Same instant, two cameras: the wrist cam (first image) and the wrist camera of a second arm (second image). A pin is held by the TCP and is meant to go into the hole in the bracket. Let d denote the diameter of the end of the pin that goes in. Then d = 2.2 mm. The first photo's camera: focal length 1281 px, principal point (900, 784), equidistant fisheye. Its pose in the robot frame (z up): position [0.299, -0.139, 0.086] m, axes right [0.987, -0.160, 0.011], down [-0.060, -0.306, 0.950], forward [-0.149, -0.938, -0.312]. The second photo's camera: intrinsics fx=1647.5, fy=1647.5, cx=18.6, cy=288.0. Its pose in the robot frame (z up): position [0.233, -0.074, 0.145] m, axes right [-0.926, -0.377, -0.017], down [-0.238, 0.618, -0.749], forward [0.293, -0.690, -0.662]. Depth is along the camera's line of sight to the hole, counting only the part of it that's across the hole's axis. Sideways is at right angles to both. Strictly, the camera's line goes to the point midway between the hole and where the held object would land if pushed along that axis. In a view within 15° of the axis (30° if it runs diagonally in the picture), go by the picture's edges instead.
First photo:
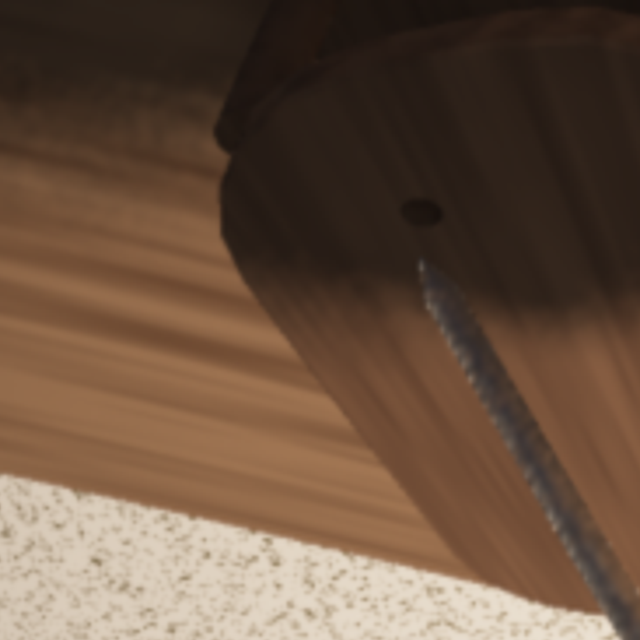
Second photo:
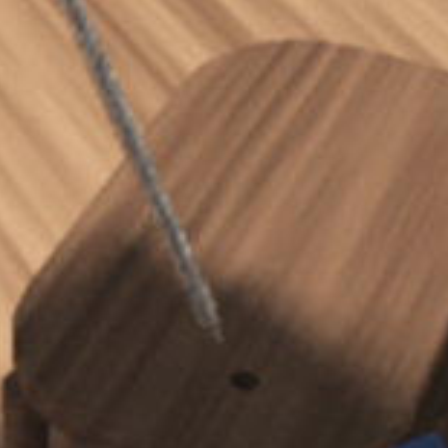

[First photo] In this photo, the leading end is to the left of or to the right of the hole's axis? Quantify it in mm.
0.7 mm right

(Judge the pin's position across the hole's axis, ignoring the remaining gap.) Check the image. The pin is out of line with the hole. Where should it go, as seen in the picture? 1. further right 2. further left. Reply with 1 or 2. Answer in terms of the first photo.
2

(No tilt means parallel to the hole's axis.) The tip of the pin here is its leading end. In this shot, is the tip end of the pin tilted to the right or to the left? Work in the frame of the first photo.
It's tilted to the left.

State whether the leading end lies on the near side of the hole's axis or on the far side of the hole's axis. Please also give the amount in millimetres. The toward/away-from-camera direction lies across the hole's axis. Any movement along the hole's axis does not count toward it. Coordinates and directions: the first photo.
3.2 mm to the near side
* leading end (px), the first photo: (421, 258)
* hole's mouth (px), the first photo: (421, 212)
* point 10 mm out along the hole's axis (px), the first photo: (392, 327)
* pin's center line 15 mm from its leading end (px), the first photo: (518, 427)
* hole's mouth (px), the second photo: (244, 380)
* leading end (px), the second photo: (218, 341)
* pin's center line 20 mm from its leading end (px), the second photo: (140, 163)
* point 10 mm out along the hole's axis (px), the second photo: (251, 308)
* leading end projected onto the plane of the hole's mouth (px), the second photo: (214, 388)
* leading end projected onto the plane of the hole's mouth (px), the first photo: (440, 184)

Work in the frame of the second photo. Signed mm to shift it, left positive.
-2.9 mm

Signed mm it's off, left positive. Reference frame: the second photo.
2.9 mm

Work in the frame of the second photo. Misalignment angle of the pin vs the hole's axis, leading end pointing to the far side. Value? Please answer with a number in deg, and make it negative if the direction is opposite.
-19

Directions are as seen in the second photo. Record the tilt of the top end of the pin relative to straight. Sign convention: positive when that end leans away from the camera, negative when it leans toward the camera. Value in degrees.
19°
